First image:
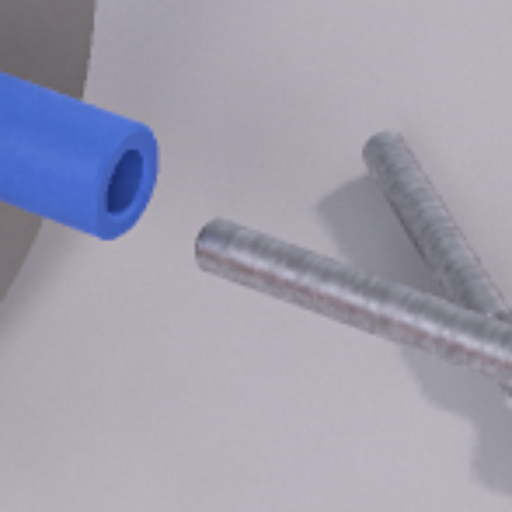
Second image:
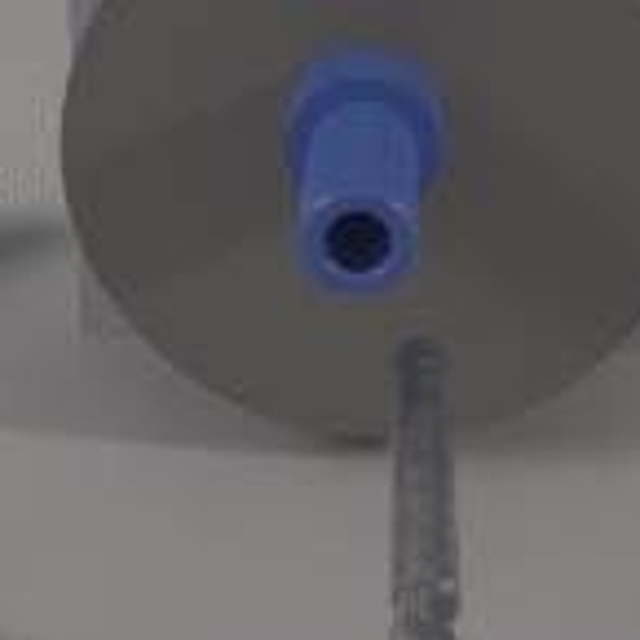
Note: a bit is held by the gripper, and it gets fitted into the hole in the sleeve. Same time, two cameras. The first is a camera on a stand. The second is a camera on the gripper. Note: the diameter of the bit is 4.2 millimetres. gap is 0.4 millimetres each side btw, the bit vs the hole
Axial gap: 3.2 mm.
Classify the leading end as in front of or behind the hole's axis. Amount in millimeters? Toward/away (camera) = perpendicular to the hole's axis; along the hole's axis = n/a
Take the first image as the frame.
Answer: 8.9 mm behind
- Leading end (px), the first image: (206, 242)
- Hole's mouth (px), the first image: (128, 183)
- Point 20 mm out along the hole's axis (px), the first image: (363, 271)
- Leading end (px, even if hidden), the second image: (422, 358)
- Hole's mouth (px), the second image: (357, 245)
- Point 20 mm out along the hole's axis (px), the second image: (348, 393)
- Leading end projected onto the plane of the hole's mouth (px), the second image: (422, 336)
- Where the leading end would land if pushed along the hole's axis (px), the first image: (170, 228)
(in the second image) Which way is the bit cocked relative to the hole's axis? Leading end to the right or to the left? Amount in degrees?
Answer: 0.0 degrees
